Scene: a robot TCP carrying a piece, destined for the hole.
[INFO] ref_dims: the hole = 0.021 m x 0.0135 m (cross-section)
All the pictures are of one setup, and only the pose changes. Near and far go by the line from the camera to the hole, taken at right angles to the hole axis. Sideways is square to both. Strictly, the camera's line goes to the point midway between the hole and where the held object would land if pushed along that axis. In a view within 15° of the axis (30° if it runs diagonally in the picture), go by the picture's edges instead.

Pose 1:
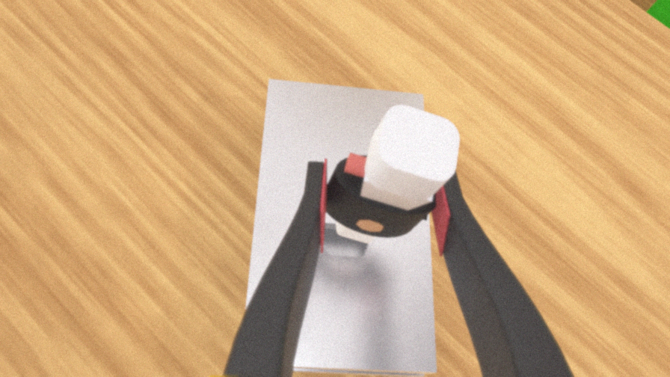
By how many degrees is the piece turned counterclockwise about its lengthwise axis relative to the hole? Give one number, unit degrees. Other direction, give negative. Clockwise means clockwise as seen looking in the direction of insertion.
-11

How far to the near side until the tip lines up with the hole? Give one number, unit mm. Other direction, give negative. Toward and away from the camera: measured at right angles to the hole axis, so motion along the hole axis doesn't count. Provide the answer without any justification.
1.2
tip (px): [356, 226]

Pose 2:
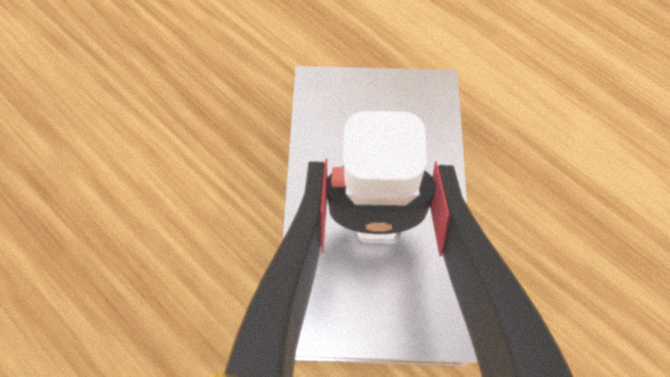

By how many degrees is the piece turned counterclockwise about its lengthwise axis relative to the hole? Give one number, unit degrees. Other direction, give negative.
0

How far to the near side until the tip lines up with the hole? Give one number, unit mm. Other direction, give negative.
-1.5
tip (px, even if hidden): [376, 225]

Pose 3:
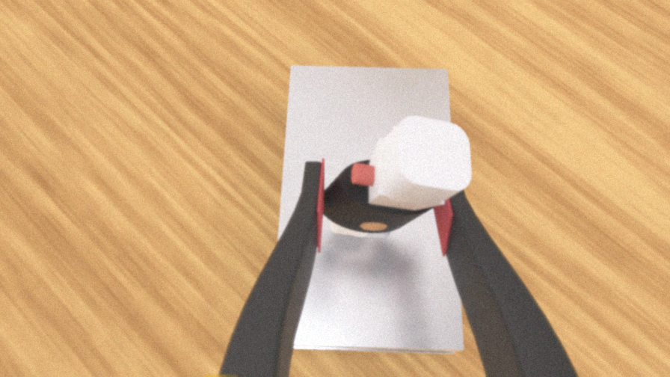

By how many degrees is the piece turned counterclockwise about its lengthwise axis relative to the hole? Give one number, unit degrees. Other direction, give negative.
0

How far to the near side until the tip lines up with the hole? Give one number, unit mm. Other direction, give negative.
-5.7
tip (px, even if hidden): [348, 221]

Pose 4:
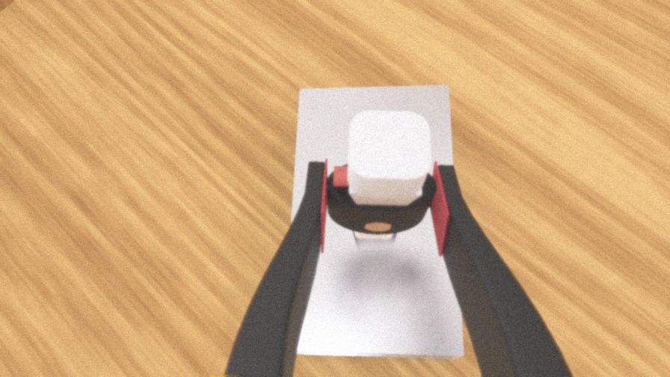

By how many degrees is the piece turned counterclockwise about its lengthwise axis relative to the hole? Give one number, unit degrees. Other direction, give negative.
0

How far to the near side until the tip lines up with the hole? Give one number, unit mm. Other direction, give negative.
-4.4
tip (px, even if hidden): [373, 225]

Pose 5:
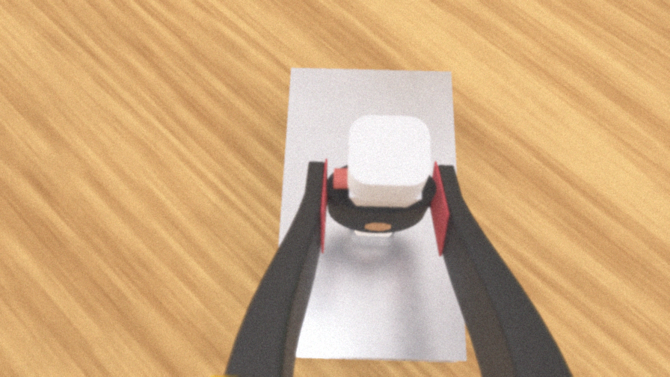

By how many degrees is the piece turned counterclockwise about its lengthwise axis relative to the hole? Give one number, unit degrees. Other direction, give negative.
0

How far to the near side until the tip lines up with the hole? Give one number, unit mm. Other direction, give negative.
-0.4
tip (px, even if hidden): [373, 222]

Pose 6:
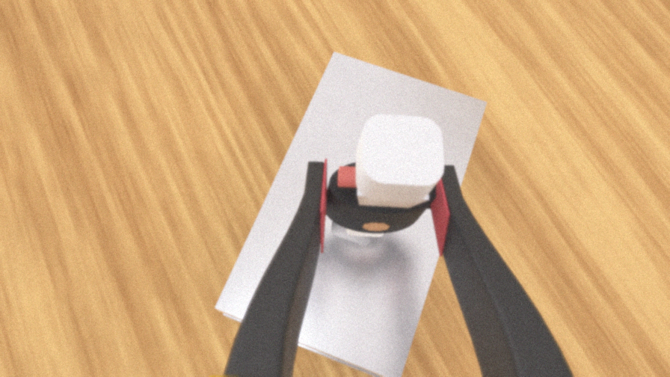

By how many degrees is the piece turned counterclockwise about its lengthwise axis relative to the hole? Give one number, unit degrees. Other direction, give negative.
19

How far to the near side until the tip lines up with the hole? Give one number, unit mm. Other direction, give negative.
-0.8
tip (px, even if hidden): [365, 222]

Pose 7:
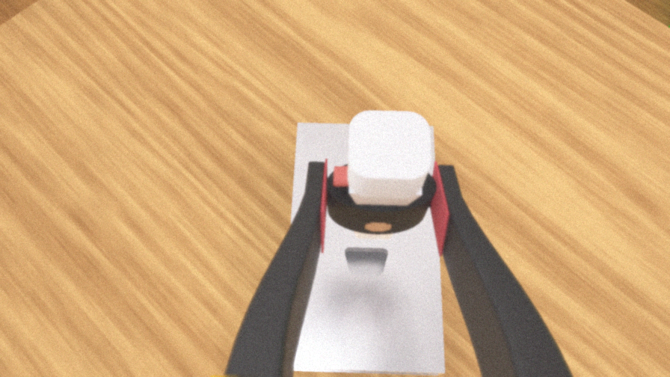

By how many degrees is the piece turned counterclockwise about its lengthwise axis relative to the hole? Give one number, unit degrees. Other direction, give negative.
0

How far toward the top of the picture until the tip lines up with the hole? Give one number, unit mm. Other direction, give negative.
0.0
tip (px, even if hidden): [373, 225]

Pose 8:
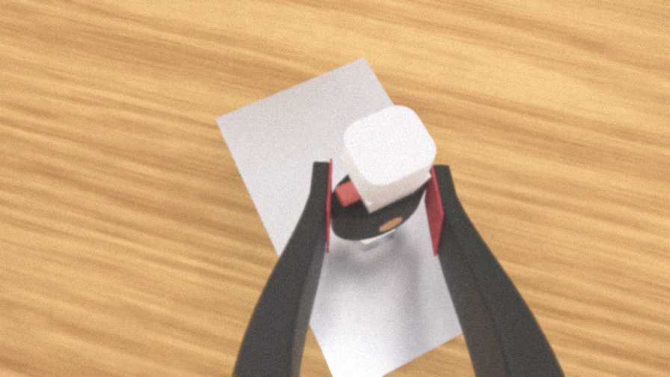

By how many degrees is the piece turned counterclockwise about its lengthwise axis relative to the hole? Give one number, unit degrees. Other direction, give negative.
0

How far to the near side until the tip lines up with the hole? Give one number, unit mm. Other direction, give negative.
-0.3
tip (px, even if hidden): [373, 225]
